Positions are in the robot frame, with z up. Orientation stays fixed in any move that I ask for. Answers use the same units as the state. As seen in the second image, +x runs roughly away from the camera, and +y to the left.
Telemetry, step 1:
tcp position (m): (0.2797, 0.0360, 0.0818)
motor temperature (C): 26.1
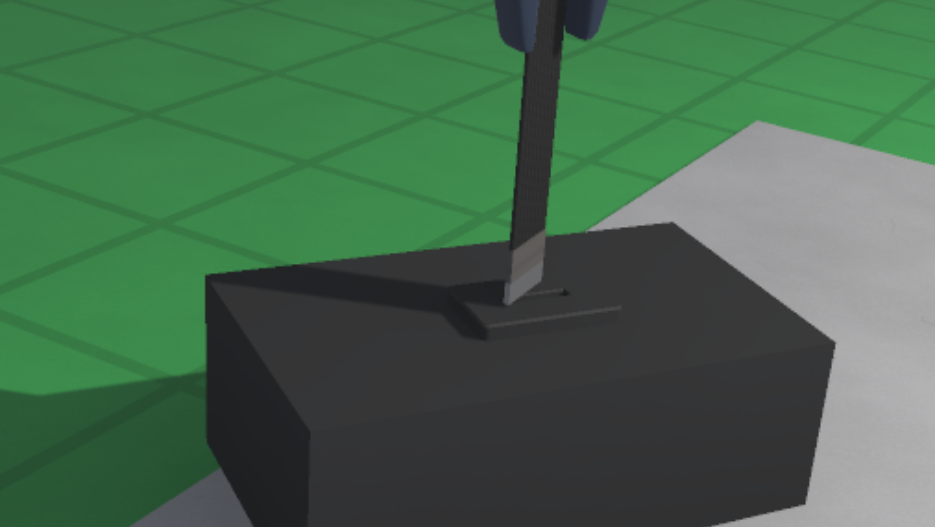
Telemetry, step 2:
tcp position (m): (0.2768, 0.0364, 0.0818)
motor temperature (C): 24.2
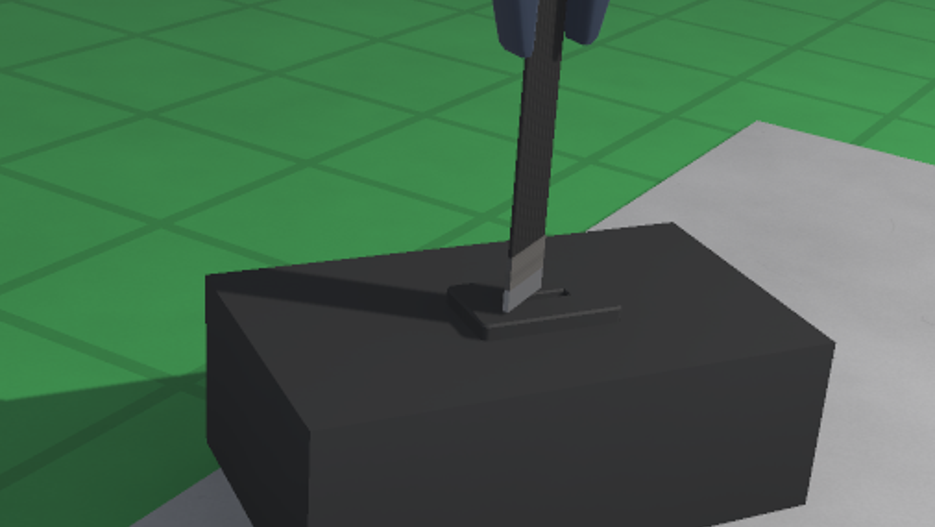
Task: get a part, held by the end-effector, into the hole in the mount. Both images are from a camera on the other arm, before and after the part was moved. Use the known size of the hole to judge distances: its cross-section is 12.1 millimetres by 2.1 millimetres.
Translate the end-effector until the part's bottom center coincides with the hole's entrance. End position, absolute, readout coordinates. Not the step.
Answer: (0.2802, 0.0339, 0.0809)
